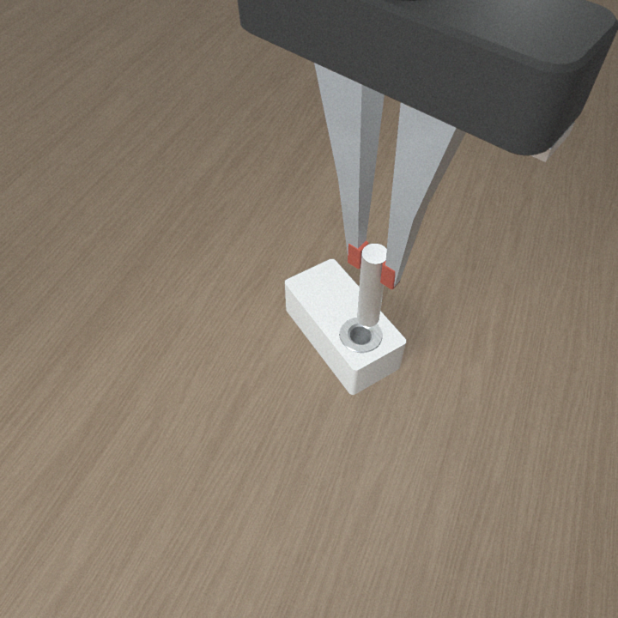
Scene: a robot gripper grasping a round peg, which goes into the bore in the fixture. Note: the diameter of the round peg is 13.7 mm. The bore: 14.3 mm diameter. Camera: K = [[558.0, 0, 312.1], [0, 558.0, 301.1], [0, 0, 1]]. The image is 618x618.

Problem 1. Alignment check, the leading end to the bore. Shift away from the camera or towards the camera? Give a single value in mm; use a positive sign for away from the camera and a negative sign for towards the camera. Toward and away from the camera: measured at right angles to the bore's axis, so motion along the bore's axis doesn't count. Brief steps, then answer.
Leading end at (368, 317), bore at (360, 333)
Gap along the axis ≈ 24.7 mm
Pushed straight in, it lands at (364, 340)
Its miss has a component of 5.9 px towards the camera
Scale that way ≈ 1.26 px/mm
Offset = 5.9 / 1.26 = 4.7 mm
So: 4.7
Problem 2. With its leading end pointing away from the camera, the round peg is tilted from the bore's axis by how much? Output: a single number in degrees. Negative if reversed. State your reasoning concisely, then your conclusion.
If it were straight, the round peg would be seen about 37° from end-on
It's seen about 34° from end-on
Its back end leans 37 - 34 = 3° towards the camera, so its leading end points away from the camera
So: 3
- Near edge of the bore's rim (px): (359, 342)
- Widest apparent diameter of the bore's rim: 22 px
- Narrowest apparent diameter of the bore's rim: 18 px
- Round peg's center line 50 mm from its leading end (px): (373, 266)
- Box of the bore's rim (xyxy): [349, 325, 371, 343]
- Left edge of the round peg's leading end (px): (357, 316)
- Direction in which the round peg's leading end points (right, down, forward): [0.02, 0.57, 0.82]
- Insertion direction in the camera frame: [-0.01, 0.62, 0.78]
